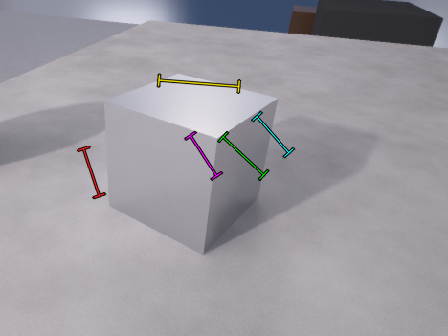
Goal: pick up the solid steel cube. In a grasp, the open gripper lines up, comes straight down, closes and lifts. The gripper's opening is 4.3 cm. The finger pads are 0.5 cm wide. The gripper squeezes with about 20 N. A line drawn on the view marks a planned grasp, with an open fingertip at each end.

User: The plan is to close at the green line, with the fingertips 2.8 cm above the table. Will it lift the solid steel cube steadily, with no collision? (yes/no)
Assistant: no
